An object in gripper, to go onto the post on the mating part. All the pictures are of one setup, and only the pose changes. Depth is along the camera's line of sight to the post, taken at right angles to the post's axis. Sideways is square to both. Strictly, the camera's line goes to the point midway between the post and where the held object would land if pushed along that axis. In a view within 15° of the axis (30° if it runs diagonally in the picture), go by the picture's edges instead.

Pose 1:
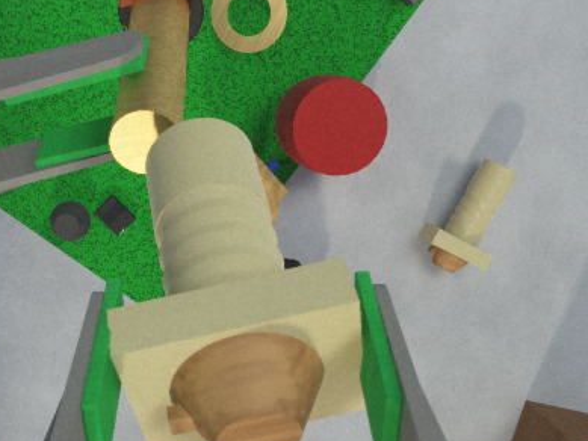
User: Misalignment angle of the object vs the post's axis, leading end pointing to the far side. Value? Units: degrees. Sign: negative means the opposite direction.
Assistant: -4
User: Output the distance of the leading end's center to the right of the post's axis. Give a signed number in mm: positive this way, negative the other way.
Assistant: 11
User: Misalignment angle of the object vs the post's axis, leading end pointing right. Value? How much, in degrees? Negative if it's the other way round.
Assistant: -9

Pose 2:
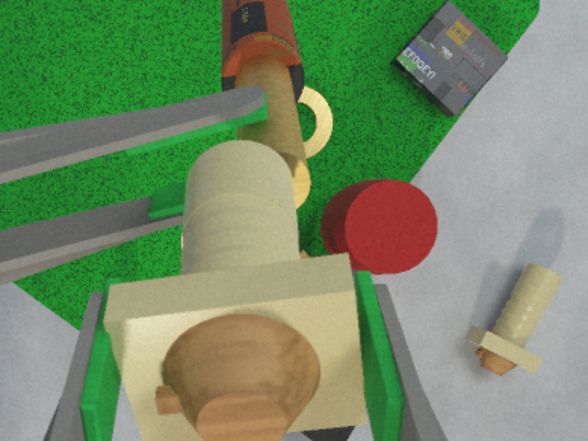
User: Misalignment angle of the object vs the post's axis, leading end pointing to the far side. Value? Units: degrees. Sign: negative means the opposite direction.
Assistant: -5
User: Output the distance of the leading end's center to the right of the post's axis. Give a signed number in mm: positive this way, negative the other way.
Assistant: -7
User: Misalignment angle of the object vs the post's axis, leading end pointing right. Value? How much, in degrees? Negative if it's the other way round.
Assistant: 1

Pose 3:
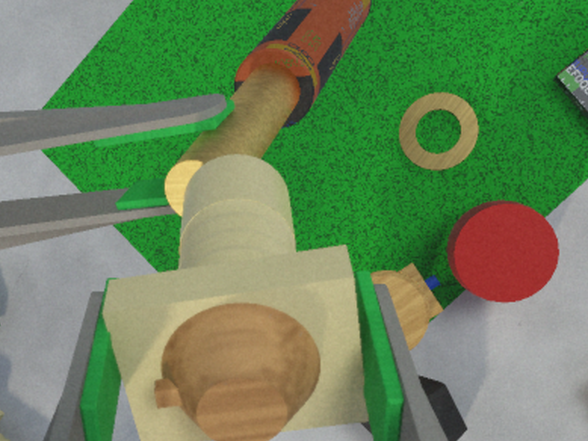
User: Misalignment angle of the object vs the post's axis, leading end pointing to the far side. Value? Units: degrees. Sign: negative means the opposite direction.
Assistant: 10
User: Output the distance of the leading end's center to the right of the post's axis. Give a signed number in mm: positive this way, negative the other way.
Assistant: 8
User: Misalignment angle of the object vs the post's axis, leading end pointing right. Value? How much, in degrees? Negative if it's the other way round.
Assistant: -14

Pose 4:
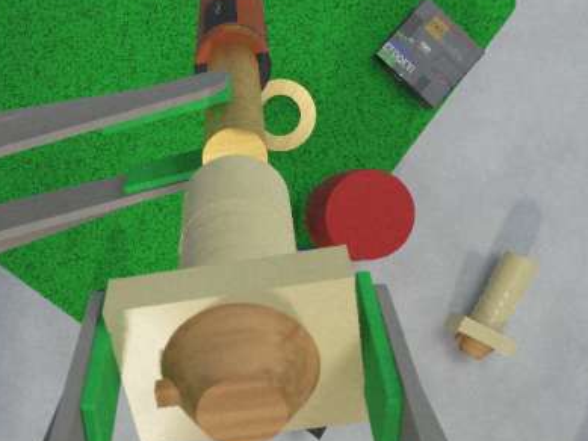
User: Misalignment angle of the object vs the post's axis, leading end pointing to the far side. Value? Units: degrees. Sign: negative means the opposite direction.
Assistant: 0
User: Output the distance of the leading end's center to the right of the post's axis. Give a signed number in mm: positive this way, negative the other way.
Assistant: 0
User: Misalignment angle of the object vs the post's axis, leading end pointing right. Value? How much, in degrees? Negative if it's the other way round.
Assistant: 0

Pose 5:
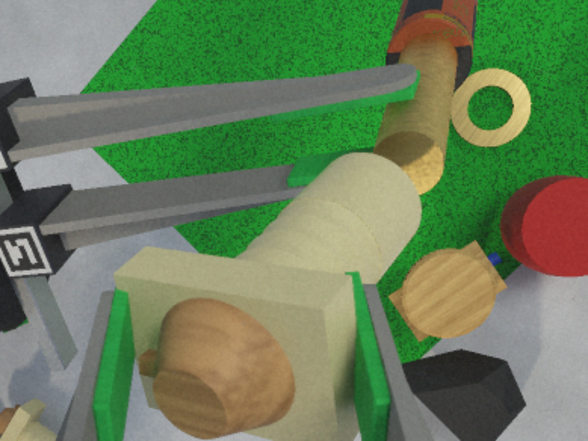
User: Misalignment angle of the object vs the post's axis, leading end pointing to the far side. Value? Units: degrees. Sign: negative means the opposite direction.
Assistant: -4
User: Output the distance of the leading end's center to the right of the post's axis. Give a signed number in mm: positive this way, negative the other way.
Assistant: -6
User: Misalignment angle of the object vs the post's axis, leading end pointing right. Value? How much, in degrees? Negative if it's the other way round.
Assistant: 16

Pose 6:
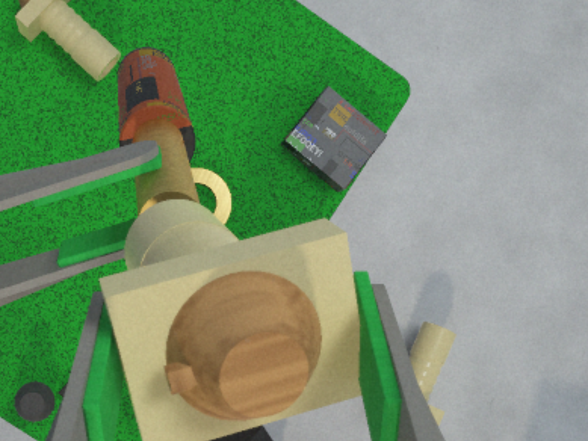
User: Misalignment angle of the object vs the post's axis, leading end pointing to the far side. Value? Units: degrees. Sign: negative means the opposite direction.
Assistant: 6
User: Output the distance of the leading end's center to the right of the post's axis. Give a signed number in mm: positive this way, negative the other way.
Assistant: 0
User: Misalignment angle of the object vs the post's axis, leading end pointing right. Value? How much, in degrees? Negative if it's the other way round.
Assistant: -8

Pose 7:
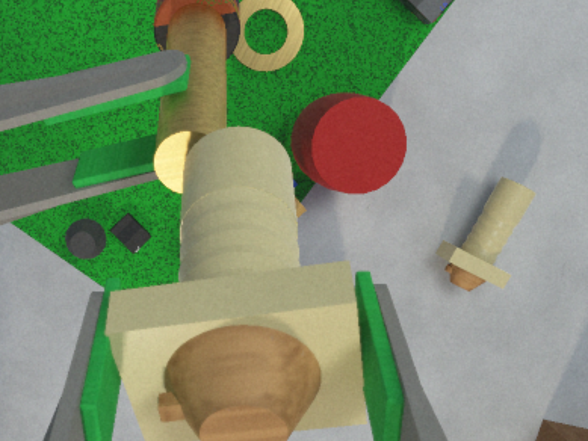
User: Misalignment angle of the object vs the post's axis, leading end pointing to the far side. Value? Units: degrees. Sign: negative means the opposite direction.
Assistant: -2
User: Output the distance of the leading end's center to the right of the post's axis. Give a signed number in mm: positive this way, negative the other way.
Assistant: 9
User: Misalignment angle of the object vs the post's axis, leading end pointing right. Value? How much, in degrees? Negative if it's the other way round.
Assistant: 0

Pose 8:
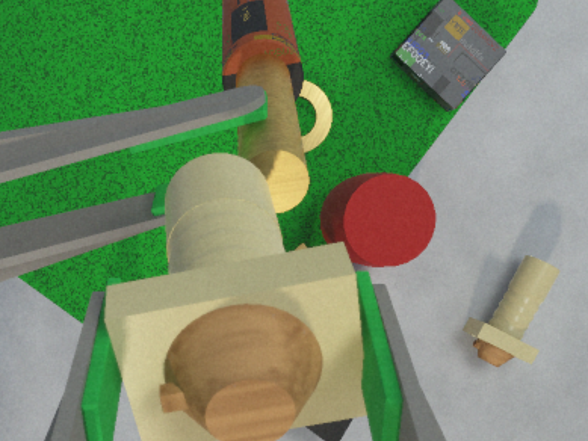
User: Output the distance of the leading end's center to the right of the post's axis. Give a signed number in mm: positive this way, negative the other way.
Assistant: -12
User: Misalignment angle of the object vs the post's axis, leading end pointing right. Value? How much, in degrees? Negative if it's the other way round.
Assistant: -4
